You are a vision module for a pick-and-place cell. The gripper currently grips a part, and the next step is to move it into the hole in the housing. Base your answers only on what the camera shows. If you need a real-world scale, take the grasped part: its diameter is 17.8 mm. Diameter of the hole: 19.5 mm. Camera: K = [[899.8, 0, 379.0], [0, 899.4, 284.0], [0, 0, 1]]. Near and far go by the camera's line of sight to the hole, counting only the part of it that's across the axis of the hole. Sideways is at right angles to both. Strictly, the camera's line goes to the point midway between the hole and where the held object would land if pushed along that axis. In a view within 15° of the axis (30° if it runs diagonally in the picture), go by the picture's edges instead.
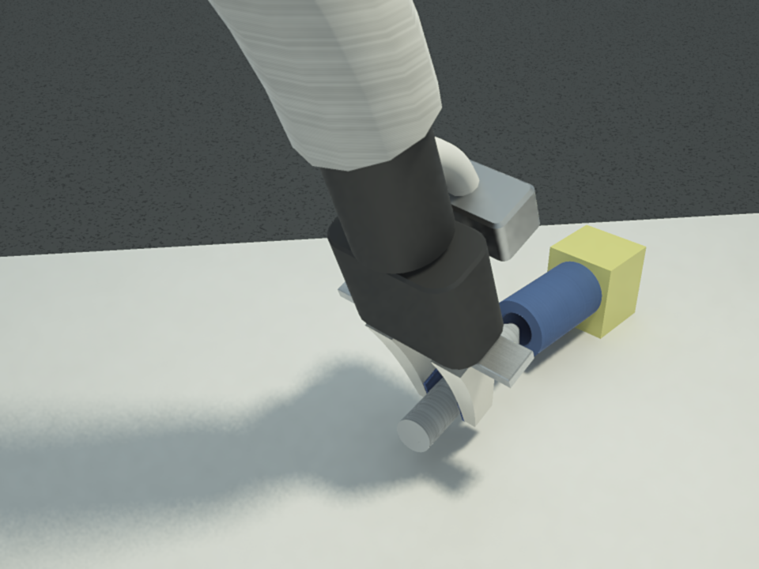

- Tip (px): (513, 329)
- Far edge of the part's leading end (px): (509, 332)
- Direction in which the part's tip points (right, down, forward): [0.57, -0.46, 0.68]
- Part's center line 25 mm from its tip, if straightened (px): (483, 349)
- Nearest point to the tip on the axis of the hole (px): (512, 332)
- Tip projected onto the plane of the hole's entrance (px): (516, 327)
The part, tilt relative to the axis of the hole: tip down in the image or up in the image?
Up
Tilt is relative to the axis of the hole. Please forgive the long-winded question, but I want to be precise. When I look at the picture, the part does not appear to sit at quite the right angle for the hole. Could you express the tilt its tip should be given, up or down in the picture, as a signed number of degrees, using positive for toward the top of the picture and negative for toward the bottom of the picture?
-9°
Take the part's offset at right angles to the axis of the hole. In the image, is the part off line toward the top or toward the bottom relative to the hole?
Toward the top
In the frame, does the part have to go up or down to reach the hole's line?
It has to go down in the frame.
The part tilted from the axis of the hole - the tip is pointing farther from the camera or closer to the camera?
Farther
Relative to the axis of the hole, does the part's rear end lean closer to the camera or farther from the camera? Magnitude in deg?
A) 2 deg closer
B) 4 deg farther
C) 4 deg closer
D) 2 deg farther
C
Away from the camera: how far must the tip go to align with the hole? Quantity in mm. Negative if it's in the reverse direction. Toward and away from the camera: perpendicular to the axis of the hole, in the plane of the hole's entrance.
1.8
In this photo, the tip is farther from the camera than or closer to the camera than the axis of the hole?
Closer
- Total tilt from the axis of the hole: 9 deg
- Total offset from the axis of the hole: 2.0 mm
